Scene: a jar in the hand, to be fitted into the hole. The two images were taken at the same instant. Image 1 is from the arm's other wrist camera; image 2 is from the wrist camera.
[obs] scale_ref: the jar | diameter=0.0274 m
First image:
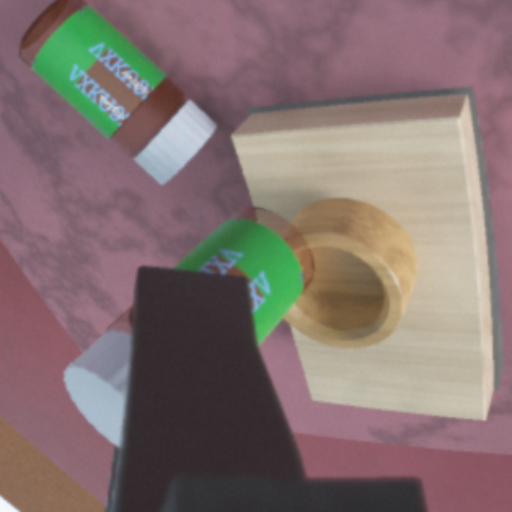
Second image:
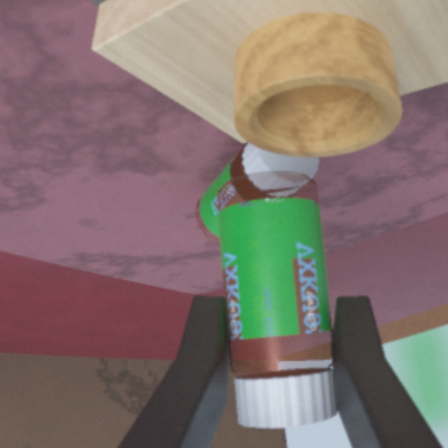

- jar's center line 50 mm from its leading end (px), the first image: (149, 373)
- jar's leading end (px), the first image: (272, 247)
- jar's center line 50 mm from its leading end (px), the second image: (283, 368)
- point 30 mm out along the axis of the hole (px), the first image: (290, 369)
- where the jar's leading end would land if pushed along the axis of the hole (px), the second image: (265, 156)
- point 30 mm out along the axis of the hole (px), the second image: (325, 238)
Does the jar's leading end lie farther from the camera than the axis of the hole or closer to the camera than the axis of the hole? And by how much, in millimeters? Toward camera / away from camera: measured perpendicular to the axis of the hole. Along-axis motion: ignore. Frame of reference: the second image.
farther, 18.5 mm
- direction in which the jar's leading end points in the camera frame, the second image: [-0.09, -0.98, 0.20]
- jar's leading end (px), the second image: (266, 183)
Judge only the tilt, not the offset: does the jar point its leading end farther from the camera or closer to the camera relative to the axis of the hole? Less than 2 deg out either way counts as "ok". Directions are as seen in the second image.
closer
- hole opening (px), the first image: (331, 294)
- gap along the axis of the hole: 8.2 mm
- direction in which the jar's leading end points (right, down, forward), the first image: [0.63, -0.51, 0.59]
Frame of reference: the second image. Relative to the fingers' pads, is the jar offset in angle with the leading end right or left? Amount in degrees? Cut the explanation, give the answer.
left, 5.3 deg
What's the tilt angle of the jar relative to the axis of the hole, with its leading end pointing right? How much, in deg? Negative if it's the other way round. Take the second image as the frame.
-3.3
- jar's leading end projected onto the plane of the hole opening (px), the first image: (284, 230)
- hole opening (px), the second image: (318, 121)
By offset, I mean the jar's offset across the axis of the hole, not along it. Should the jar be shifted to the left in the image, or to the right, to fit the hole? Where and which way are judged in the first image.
It should be shifted to the right.
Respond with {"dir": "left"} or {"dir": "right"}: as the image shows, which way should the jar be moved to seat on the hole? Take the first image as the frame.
{"dir": "right"}
